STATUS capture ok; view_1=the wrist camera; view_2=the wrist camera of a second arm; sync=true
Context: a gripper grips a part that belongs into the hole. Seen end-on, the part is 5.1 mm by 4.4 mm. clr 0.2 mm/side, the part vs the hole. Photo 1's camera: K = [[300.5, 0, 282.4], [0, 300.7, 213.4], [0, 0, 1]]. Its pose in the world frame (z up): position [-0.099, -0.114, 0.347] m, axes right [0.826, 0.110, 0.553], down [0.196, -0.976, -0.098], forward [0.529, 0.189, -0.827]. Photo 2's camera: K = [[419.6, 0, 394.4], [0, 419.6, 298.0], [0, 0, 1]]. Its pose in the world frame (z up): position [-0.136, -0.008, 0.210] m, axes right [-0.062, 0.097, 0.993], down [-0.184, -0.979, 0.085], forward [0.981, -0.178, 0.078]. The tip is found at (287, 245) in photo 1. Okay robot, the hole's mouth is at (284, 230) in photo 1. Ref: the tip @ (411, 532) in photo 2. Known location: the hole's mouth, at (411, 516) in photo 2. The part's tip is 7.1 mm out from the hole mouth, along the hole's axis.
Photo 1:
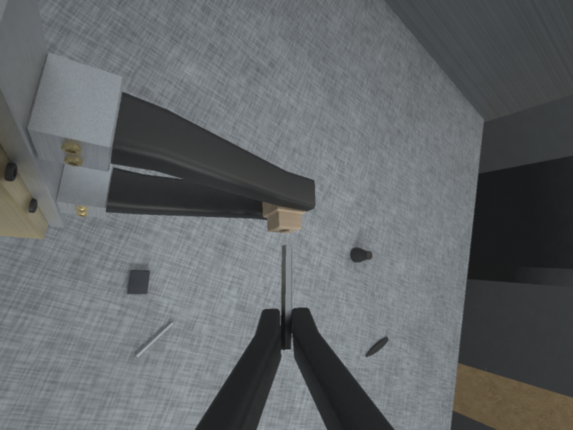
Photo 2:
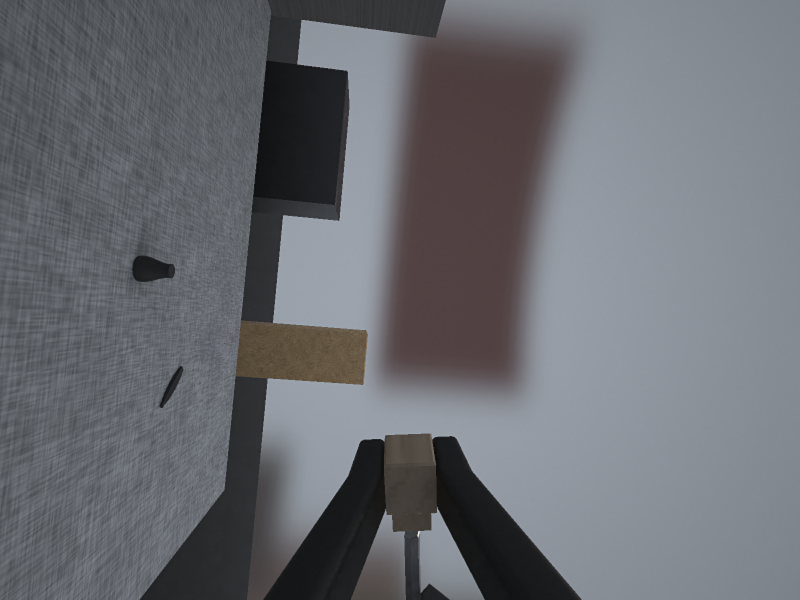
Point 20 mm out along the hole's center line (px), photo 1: (286, 273)
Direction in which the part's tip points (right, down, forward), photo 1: [0.01, -0.96, 0.28]
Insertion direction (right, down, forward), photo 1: [-0.04, -0.96, 0.26]
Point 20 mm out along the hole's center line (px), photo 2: (413, 568)
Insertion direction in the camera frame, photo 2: [-0.04, -0.96, -0.26]
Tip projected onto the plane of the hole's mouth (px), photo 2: (411, 513)
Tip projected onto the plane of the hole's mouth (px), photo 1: (286, 230)
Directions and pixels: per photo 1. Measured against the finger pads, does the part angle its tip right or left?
Right
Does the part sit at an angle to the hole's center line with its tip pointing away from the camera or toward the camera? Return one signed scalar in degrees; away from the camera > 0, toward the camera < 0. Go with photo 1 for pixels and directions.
1
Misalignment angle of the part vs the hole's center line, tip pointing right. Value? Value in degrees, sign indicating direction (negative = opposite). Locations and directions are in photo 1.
3
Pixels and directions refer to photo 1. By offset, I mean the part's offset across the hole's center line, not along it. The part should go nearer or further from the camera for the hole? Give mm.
Nearer, 0.6 mm.
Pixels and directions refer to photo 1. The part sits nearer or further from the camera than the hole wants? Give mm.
Further, 0.6 mm.
